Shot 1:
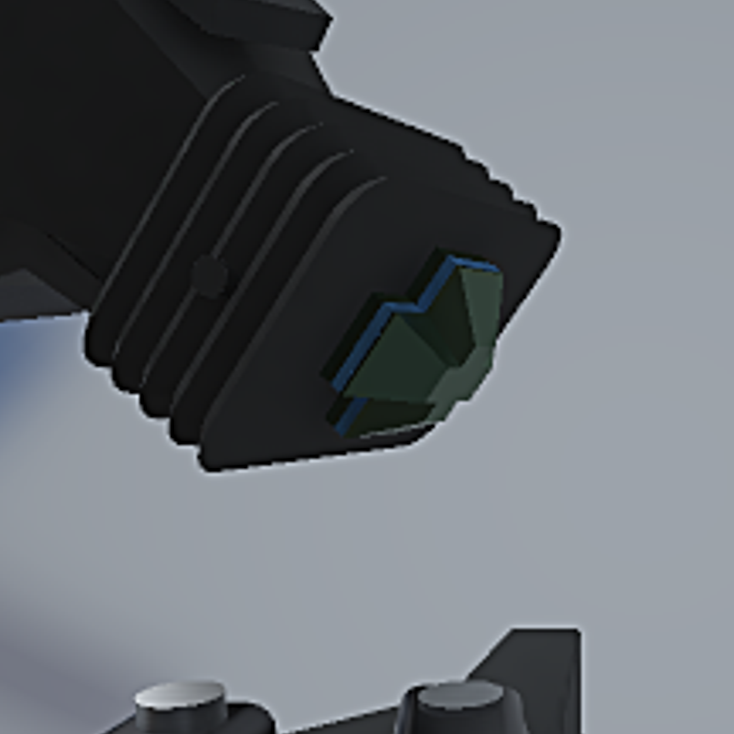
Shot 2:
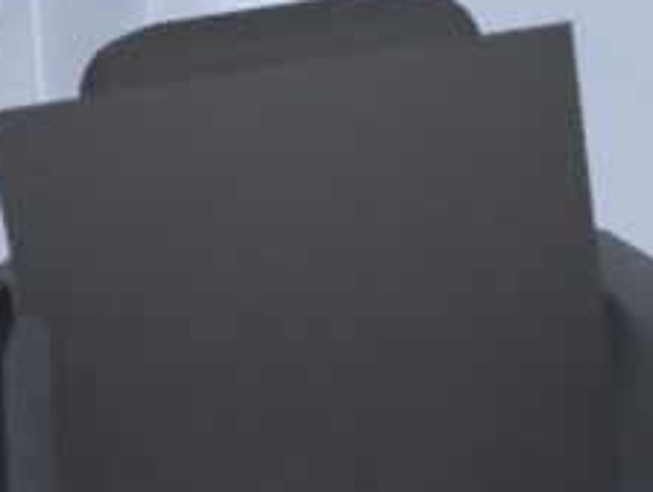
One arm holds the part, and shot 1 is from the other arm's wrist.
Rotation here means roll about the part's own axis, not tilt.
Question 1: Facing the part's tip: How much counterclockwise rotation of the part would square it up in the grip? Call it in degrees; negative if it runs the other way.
9
